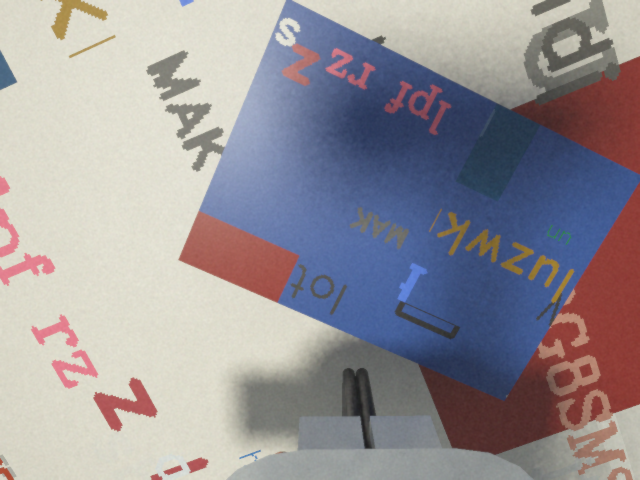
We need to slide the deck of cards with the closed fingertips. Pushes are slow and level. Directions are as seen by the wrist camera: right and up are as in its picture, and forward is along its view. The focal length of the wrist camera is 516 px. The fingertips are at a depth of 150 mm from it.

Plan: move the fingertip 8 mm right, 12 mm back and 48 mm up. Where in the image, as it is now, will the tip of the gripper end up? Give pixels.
(388, 238)

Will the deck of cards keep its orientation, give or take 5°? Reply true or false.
true

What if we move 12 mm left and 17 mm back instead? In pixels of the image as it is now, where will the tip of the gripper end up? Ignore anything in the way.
(312, 425)
